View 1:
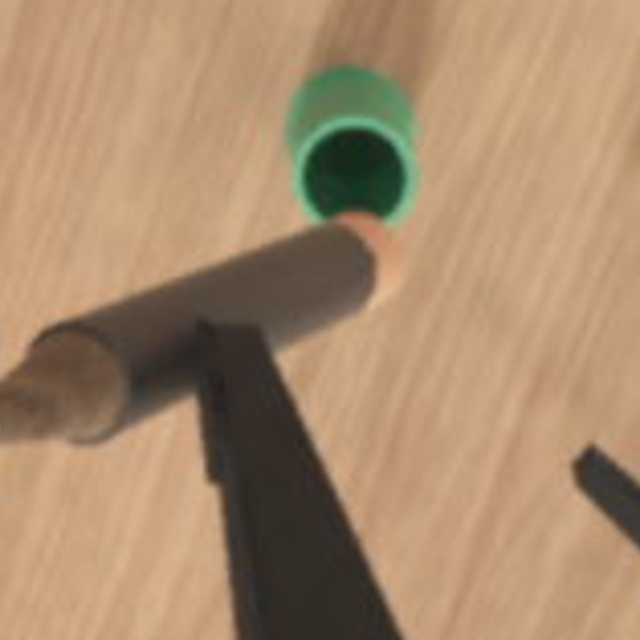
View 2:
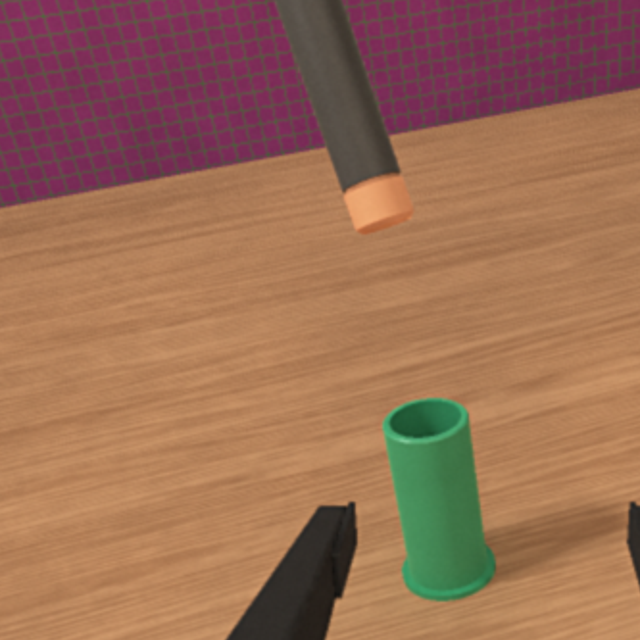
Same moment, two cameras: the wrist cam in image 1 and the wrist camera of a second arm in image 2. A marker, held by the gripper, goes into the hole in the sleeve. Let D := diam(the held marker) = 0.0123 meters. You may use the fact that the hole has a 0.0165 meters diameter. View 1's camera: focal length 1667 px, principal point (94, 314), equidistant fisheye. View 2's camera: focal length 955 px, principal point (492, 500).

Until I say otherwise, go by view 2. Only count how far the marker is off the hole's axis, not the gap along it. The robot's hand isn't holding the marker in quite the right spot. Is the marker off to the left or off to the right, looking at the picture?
It's off to the left.

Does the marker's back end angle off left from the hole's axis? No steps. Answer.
Yes

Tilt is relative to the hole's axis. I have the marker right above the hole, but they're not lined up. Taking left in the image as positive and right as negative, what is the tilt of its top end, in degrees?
10.4°

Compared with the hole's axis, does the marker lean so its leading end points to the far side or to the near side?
Near side

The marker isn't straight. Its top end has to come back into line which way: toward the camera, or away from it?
toward

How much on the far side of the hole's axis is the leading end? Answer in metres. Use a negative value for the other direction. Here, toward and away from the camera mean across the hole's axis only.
-0.0009

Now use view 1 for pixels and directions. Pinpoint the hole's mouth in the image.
(354, 177)

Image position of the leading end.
(360, 258)

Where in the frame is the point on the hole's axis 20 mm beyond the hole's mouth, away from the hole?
(357, 204)

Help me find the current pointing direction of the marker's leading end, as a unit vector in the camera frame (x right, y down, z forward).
[0.54, -0.21, 0.82]

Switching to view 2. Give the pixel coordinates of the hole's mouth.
(425, 418)

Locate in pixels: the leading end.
(386, 226)

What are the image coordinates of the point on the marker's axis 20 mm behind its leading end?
(351, 124)

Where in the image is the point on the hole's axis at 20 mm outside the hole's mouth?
(412, 338)

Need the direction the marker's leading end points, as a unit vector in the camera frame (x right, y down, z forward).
[0.32, 0.92, 0.22]

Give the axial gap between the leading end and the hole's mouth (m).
0.0453 m

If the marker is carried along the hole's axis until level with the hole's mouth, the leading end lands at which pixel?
(419, 421)

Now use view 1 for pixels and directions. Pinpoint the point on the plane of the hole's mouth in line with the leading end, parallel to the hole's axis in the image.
(354, 188)

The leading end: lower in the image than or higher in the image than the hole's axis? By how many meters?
Lower, 0.0017 m
